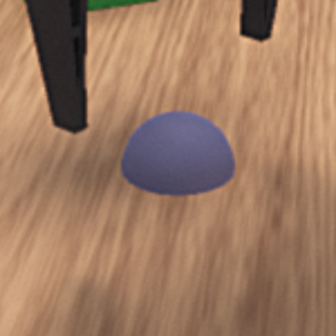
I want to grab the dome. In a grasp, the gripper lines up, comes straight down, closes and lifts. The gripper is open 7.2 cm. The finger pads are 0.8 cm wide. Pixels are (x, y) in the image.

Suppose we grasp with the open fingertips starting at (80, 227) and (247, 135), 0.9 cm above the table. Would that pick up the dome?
No
